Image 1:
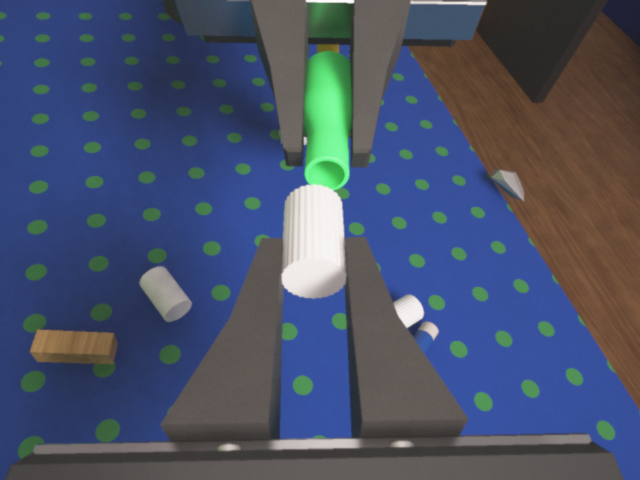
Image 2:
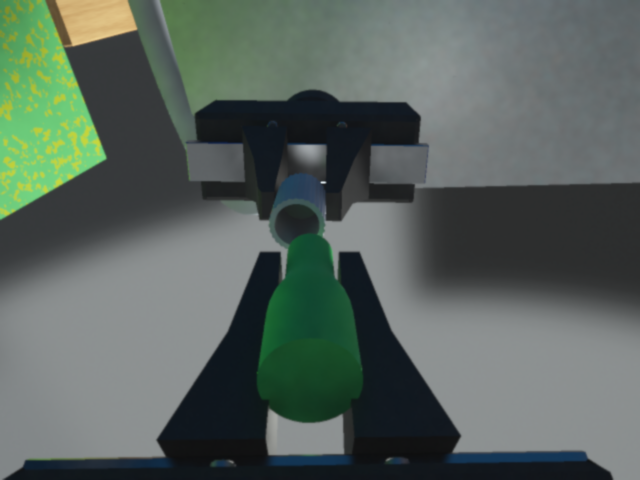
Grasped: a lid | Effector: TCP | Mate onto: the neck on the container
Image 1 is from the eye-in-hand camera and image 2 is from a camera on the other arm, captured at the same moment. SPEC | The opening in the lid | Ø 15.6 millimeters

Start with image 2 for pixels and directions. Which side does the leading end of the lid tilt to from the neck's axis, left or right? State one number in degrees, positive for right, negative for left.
-2
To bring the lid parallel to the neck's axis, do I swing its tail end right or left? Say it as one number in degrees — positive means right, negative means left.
-2
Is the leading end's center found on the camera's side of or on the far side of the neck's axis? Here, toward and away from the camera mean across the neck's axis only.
Camera's side
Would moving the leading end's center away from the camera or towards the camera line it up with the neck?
Away
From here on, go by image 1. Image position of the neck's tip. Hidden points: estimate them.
[326, 175]
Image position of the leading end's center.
[313, 206]
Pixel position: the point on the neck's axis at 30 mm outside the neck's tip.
[325, 239]
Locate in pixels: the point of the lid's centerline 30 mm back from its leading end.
[314, 275]
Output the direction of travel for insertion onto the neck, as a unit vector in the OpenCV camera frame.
[0.01, -0.75, 0.66]
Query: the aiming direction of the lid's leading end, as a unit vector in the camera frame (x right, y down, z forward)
[-0.02, -0.75, 0.66]
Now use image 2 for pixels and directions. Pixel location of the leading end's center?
[297, 225]
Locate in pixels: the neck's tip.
[309, 254]
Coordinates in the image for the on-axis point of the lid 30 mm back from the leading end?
[301, 197]
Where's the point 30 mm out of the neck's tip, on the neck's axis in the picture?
[309, 221]
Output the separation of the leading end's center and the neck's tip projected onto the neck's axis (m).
0.0083 m
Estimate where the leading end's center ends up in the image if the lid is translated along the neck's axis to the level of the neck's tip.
[296, 234]
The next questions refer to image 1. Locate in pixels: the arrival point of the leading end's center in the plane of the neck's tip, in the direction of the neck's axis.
[314, 190]
